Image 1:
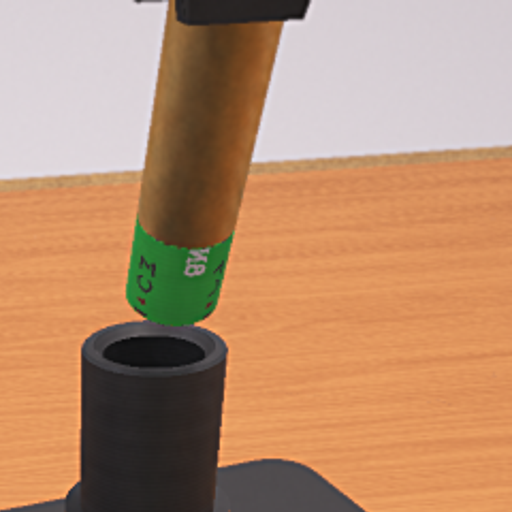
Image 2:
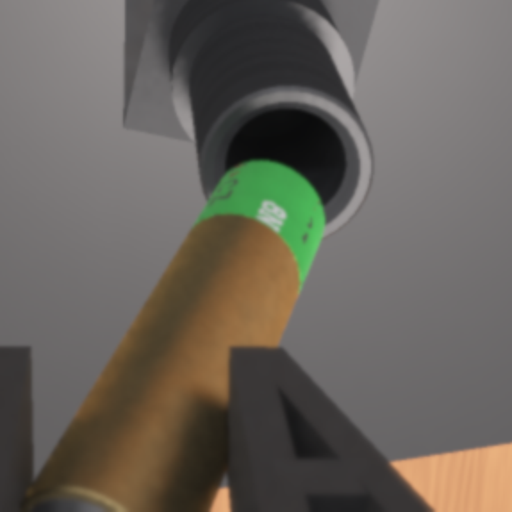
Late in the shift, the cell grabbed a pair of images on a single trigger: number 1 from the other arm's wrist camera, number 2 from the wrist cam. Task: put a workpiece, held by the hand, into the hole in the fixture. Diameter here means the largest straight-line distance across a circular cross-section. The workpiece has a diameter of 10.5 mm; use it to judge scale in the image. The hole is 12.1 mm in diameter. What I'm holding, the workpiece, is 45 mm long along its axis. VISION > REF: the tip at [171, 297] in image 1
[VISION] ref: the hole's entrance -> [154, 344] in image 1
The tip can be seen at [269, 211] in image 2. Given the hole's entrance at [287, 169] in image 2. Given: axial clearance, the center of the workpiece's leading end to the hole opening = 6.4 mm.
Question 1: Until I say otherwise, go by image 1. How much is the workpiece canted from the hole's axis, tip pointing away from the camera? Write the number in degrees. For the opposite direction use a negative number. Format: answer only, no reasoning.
19.8
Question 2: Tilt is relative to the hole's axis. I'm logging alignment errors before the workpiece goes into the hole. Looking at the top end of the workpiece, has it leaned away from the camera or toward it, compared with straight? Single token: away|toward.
toward
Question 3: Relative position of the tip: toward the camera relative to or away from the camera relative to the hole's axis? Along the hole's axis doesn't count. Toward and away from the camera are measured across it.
toward
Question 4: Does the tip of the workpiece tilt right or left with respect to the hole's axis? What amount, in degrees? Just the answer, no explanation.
left, 6.2 deg
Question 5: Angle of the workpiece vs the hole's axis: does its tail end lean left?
no
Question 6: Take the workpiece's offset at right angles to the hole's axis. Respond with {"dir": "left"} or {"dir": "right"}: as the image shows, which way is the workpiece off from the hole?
{"dir": "right"}
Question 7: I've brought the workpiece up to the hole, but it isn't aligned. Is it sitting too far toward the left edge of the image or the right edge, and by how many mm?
The right edge, 1.7 mm
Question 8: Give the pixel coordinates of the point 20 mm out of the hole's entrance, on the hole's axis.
[162, 165]
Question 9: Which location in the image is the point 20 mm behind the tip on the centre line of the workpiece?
[202, 132]
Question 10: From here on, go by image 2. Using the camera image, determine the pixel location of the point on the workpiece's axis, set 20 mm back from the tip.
[206, 335]
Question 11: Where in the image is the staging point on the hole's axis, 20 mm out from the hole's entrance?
[319, 284]
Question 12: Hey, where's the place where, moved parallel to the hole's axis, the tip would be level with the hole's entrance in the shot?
[261, 179]
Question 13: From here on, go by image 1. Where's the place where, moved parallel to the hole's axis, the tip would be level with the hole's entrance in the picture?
[168, 351]
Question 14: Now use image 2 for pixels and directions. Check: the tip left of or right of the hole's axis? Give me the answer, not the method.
left
